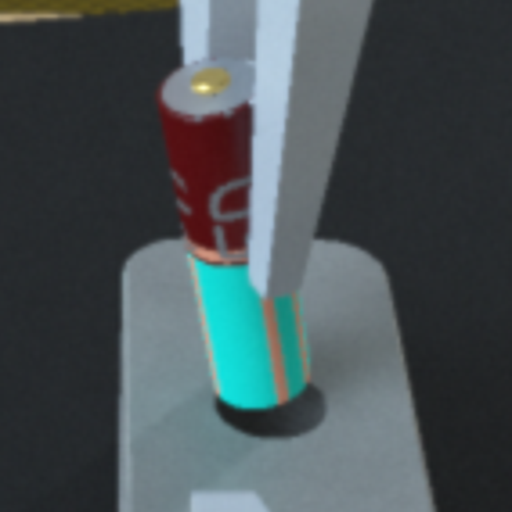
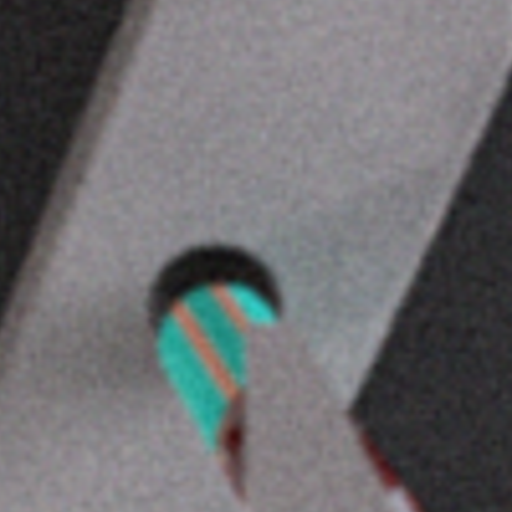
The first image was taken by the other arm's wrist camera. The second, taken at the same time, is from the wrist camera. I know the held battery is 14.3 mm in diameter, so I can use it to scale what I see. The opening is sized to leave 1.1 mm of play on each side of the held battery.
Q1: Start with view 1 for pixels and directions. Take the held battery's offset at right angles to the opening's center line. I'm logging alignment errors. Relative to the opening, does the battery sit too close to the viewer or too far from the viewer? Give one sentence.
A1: It sits too far from the viewer.

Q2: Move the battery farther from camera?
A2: No

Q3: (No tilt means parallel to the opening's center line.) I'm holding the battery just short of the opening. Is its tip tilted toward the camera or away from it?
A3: Away from the camera.

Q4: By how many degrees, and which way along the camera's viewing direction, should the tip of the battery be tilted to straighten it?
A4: 5° toward the camera

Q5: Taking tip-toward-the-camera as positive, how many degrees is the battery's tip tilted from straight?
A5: -5 degrees

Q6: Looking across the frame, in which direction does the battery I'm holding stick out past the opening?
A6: To the left.

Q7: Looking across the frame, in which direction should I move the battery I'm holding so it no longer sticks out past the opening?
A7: To the right.

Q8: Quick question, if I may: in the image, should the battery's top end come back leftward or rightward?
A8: It should come back 11° rightward.

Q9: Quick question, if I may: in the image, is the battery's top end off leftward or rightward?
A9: It is off 11° leftward.
